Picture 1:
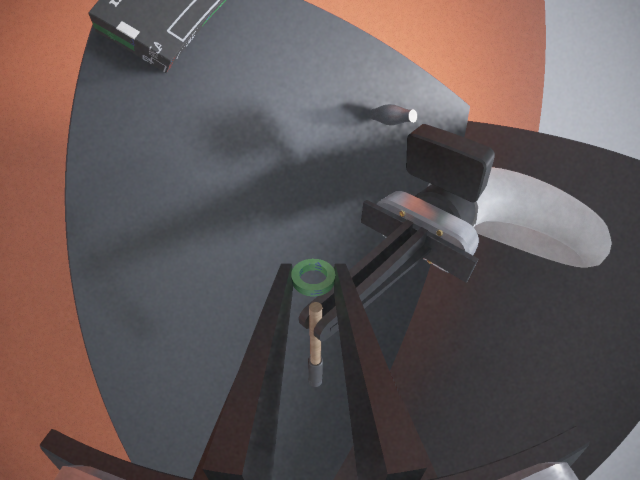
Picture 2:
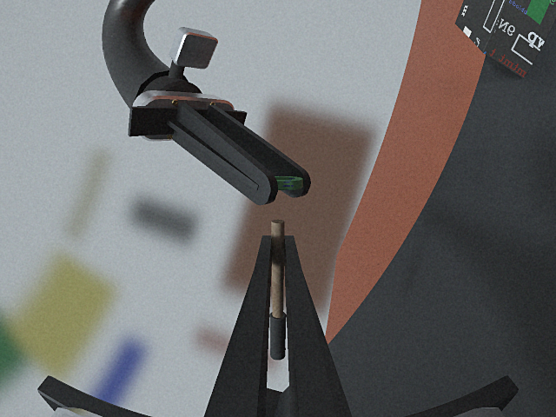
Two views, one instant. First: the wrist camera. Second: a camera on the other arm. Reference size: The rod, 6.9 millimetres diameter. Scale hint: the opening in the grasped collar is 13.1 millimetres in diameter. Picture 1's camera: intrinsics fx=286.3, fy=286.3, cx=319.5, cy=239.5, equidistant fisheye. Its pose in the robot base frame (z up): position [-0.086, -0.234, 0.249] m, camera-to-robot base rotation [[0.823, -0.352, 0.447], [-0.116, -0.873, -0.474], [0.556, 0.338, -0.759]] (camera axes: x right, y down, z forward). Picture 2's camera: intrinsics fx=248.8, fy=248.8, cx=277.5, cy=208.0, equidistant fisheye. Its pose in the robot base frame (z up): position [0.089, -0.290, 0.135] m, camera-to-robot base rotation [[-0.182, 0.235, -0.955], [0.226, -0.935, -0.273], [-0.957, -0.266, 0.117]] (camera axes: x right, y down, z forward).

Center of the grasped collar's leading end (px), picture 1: (313, 280)
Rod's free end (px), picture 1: (315, 307)
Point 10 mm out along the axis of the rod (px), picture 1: (315, 295)
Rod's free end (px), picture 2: (278, 221)
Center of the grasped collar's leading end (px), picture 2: (282, 187)
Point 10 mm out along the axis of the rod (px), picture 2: (278, 202)
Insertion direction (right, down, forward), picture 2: [0.00, 0.97, 0.24]
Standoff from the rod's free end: 19 mm
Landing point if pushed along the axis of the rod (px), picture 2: (282, 221)
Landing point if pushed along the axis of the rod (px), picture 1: (313, 303)
